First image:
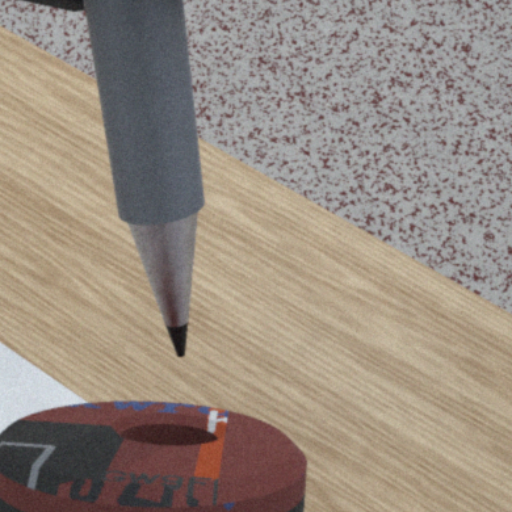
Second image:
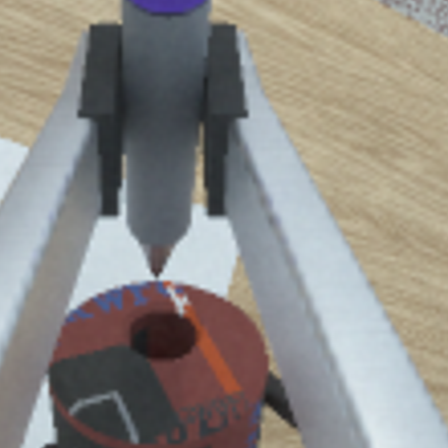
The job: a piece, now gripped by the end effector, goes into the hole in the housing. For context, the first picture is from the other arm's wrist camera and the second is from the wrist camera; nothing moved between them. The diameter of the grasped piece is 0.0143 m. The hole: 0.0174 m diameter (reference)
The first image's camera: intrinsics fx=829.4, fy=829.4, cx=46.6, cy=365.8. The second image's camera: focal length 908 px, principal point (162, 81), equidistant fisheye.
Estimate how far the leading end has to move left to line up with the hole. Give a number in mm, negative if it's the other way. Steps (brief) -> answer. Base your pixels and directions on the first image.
Leading end at (181, 355), hole at (168, 428)
Gap along the axis ≈ 11.9 mm
Pushed straight in, it lands at (179, 418)
Its miss has a component of 10.3 px right
Scale that way ≈ 5.58 px/mm
Offset = 10.3 / 5.58 = 1.8 mm
Answer: +1.8
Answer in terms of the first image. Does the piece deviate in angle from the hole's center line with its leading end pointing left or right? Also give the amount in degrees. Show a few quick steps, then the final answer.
Leading end at (181, 355)
50 mm back along its center line: (143, 75)
If it were straight, that would be at (189, 66)
The difference has a component of 44.2 px left
At about 6.26 px/mm, that's 44.2 / 6.26 = 7.1 mm
Its back end leans asin(7.1 / 50) = 8° that way, so its leading end points right
Answer: 8° right
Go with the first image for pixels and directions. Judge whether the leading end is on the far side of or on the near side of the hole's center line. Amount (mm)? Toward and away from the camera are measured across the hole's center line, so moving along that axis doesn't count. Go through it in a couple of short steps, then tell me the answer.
The first image: leading end at (181, 355), hole at (168, 428)
The second image: leading end at (156, 275), hole at (162, 330)
Let g be the gap along the axis, d the offset away from the first image's camera, and s the offset to the right in the first image
s ≈ 1.8 mm
In the first image it looks 13.3 mm out along the axis: 0.96 g + 0.27 d = 13.3
In the second image it looks 13.3 mm out along the axis: 0.69 g + 0.64 d + 0.32 s = 13.3
Solving: g = 11.9 mm, d = 7.1 mm
Answer: 7.1 mm to the far side
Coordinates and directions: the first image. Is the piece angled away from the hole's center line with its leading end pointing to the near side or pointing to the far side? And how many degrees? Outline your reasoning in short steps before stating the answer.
If it were straight, the piece would be seen about 79° from end-on
It's seen about 60° from end-on
Its back end leans 79 - 60 = 19° to the near side, so its leading end points to the far side
Answer: 19° to the far side
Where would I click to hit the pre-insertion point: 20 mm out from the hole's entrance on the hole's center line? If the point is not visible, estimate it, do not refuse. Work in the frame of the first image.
(171, 316)
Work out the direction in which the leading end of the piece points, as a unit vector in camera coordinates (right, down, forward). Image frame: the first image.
[0.19, 0.85, 0.49]
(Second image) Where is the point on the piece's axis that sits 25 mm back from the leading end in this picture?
(158, 225)
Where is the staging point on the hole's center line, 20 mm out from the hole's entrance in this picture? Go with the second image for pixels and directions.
(162, 270)
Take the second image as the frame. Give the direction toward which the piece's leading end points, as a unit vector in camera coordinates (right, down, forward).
[-0.02, 0.62, 0.78]
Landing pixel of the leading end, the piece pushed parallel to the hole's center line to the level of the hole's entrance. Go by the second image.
(156, 310)
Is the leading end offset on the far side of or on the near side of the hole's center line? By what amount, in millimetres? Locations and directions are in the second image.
7.1 mm to the far side
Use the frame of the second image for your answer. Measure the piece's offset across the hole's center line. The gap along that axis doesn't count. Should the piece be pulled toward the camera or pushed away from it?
pulled
